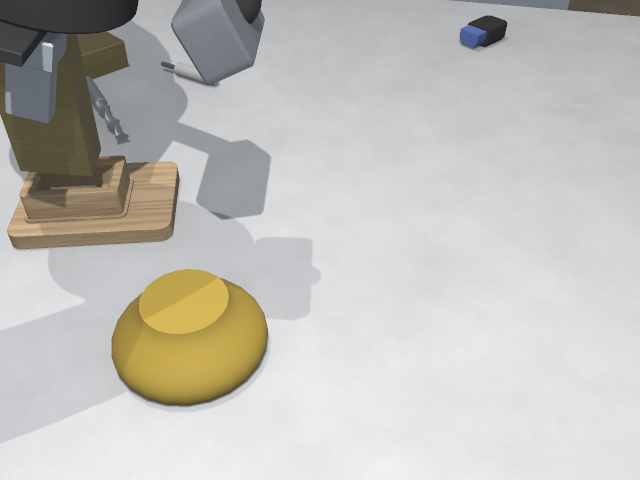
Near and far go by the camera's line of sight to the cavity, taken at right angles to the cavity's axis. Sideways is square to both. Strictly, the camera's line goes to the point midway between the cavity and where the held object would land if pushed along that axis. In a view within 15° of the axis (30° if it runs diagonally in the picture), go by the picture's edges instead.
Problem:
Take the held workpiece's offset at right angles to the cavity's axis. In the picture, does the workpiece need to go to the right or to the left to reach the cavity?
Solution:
It needs to go to the right.
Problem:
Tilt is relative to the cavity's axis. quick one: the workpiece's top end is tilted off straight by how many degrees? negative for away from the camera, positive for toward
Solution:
+11°
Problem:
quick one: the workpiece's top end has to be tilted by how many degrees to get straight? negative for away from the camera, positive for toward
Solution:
-11°
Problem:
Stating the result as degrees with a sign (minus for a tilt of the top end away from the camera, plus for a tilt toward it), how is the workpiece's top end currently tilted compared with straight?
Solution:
+11°
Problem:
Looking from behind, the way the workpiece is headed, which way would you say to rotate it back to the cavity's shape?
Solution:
Counterclockwise.
